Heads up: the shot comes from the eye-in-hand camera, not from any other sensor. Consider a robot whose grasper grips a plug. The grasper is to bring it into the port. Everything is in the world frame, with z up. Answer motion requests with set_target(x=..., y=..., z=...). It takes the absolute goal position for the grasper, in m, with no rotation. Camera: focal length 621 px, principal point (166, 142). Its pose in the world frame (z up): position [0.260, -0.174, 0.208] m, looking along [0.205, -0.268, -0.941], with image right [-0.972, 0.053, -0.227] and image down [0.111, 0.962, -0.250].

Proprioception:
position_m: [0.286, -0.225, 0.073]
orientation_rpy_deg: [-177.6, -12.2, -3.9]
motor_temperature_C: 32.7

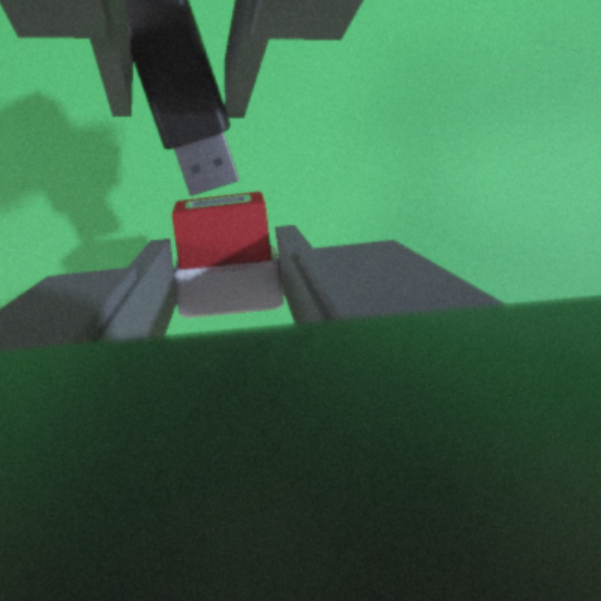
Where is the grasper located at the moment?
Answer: [0.286, -0.225, 0.073]
